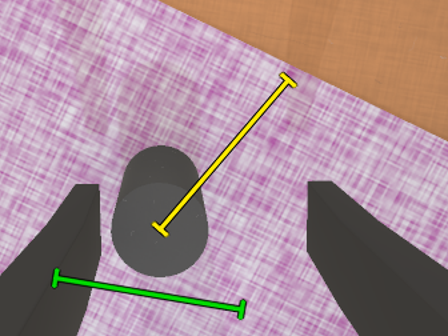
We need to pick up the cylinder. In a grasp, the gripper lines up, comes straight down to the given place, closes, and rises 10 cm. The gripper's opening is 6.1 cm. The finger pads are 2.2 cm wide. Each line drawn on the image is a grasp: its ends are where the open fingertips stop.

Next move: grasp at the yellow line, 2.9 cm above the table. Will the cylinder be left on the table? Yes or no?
Yes
